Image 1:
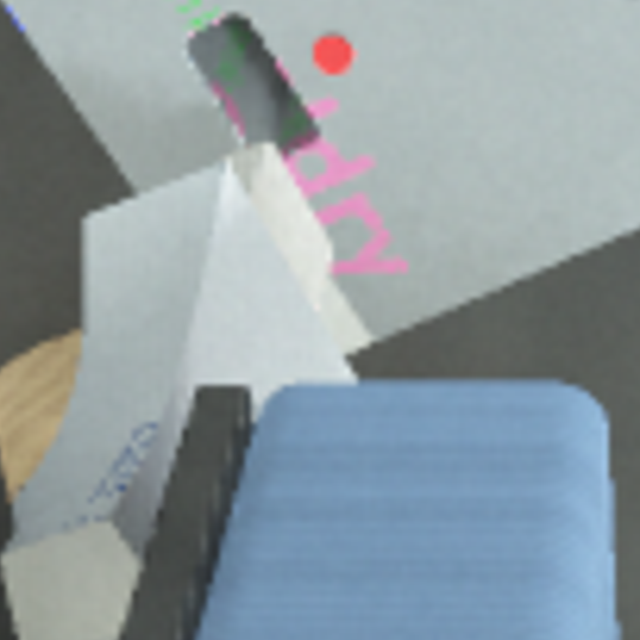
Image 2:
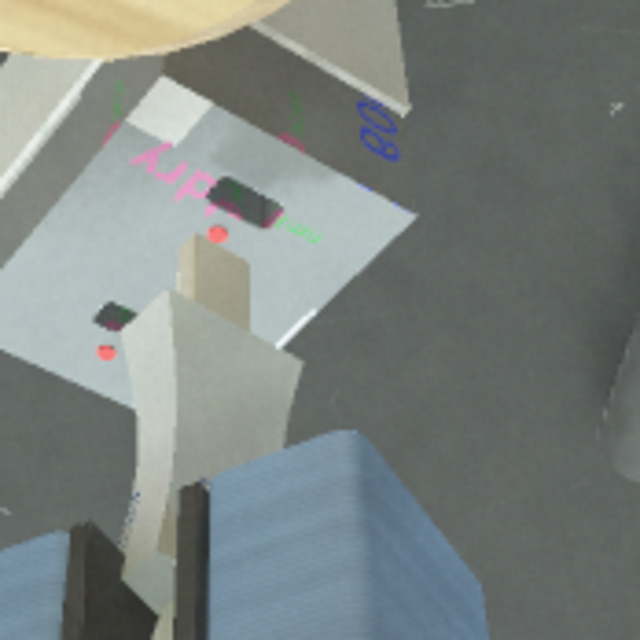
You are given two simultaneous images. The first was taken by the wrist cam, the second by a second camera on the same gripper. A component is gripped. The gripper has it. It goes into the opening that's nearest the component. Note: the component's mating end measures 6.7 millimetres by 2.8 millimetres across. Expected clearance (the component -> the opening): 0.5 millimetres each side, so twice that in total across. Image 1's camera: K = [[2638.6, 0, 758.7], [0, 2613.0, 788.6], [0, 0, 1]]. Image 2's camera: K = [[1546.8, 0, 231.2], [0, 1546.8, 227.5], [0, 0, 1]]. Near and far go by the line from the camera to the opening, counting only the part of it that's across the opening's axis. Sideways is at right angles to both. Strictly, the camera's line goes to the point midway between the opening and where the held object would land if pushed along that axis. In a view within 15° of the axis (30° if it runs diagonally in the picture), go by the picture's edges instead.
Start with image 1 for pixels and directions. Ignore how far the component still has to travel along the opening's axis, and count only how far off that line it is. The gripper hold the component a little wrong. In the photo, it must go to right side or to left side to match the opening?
Left side

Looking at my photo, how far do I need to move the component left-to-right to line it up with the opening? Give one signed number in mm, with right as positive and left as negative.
-3 mm

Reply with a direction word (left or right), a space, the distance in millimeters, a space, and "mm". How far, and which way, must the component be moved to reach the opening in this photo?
left 3 mm

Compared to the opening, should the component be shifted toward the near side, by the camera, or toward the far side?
Toward the near side, 1 mm.

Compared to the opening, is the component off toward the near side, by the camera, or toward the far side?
Toward the far side, 1 mm.

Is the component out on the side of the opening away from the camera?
Yes
